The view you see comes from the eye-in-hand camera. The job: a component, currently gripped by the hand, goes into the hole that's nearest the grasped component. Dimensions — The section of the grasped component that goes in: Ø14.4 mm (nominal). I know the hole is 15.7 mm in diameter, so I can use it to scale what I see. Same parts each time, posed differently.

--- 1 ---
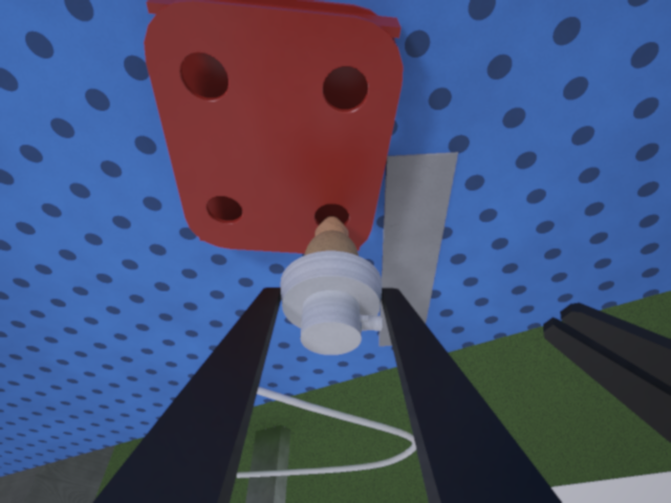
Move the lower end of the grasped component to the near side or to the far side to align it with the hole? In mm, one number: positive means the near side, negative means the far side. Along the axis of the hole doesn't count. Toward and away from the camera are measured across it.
0.0
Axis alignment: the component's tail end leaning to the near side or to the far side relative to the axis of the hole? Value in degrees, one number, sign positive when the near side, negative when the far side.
0
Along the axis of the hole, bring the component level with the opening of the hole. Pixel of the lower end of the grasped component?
[331, 217]
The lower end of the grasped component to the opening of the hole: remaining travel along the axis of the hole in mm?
3.1 mm

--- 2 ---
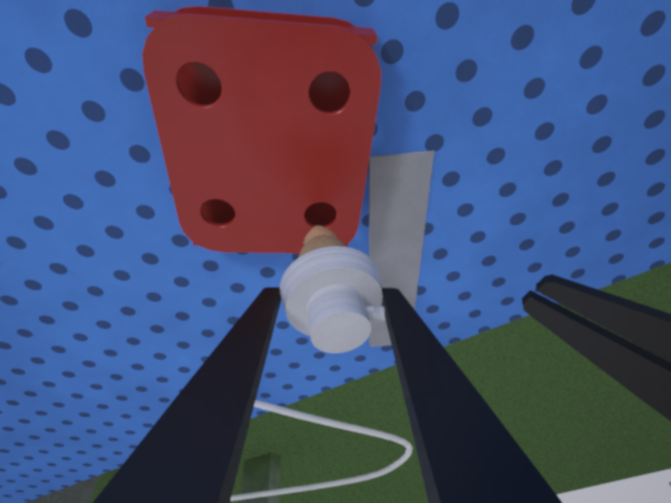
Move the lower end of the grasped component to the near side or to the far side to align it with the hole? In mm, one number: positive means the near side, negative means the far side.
-0.4
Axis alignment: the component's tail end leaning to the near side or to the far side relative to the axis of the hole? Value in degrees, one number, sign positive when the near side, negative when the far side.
4
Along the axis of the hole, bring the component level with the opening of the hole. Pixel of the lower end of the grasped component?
[317, 215]
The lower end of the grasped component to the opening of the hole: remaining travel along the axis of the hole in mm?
11.8 mm

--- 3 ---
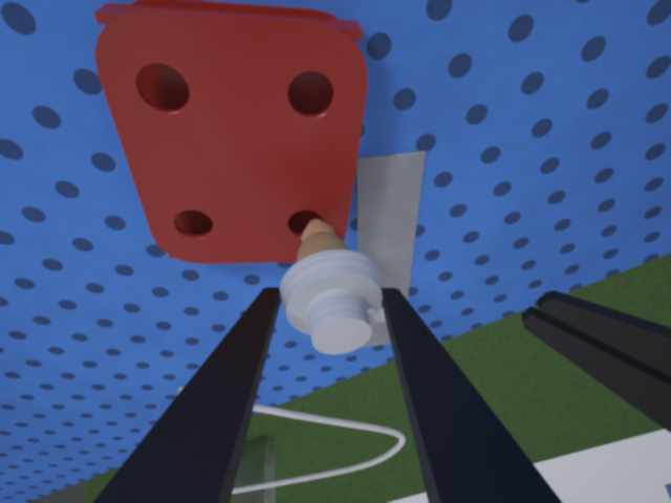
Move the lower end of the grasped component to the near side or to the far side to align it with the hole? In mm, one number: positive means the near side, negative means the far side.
0.5
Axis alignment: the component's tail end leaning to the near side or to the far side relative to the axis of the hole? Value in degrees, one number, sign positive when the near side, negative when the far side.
1
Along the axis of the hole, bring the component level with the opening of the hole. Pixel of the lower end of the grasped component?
[315, 224]
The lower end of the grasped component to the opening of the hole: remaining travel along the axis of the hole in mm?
0.4 mm

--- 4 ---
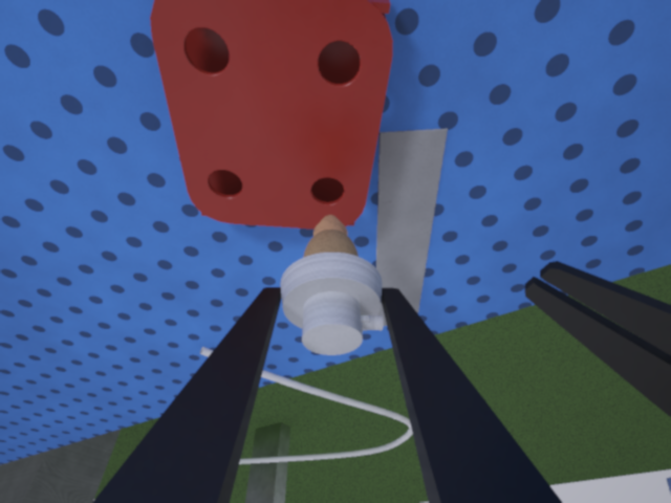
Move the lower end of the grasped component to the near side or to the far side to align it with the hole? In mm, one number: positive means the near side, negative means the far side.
2.0
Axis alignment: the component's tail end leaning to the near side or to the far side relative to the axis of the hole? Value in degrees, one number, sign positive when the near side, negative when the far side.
-2
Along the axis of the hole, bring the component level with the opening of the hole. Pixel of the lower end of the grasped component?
[330, 195]
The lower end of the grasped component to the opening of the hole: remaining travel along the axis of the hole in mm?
18.3 mm

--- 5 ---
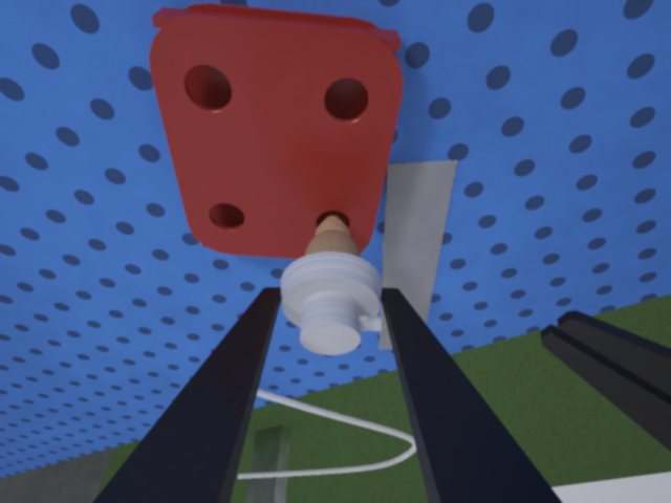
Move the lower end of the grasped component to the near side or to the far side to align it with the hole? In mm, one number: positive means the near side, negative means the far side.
-4.3
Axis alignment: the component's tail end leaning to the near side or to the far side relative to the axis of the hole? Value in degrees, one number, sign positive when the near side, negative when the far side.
-1
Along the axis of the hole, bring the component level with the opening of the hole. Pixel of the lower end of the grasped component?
[332, 217]
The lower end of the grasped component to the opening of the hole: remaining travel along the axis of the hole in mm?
2.8 mm

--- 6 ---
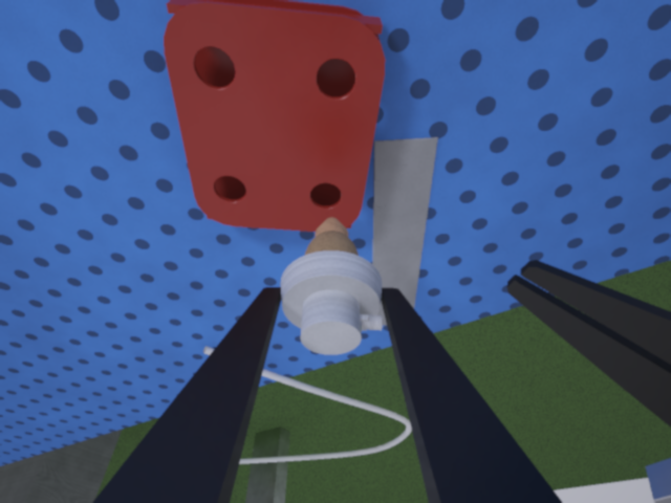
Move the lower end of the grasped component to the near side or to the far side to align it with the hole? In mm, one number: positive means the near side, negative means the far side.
-4.8
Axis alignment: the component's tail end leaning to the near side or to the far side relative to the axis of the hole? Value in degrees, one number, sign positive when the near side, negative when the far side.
0
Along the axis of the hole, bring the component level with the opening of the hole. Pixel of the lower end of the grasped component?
[332, 188]
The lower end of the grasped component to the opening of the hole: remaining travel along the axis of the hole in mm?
26.2 mm

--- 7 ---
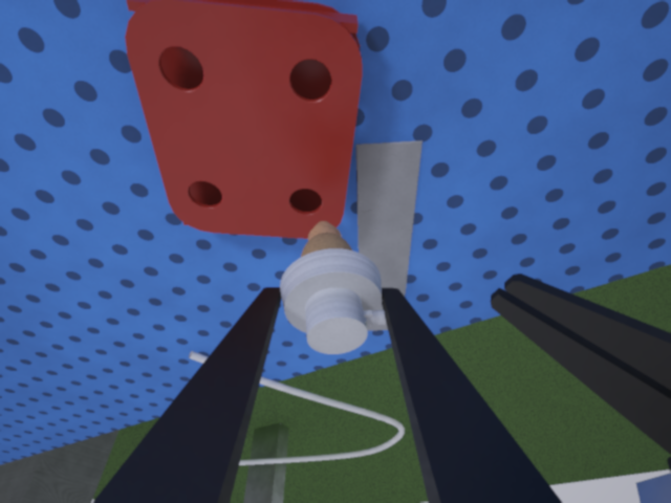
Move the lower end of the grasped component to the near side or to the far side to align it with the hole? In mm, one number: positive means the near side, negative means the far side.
-1.0
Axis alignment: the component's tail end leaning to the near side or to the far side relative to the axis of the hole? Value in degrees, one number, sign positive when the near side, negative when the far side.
4
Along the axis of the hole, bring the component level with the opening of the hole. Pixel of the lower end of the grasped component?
[324, 201]
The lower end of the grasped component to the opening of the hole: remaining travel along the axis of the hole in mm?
18.1 mm

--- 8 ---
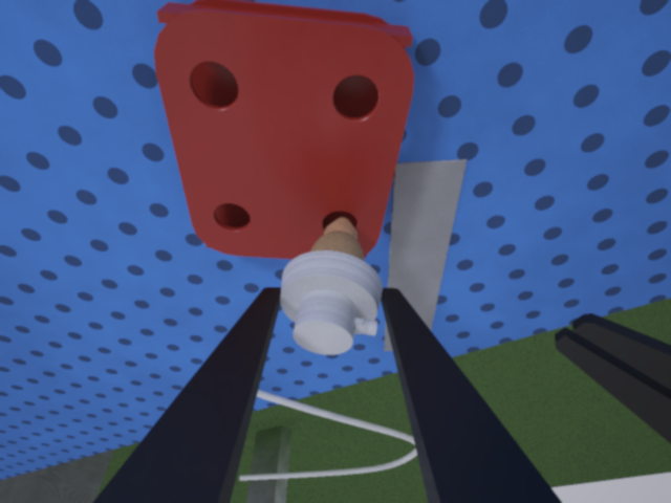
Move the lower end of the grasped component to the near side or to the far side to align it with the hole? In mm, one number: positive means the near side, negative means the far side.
-1.6
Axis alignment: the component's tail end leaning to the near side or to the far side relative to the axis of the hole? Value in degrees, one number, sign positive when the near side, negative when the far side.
0
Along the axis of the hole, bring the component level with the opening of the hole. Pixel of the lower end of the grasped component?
[343, 222]
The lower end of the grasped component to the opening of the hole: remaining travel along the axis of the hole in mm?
0.6 mm
